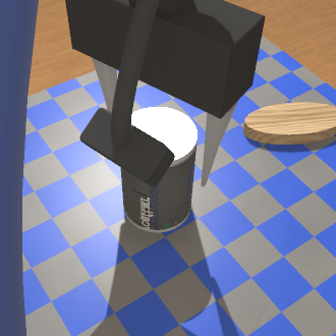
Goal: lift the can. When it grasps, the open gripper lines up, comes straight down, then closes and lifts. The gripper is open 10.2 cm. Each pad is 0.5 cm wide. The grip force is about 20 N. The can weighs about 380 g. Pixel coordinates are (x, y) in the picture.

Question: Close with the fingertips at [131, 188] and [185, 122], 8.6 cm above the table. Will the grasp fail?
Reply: No
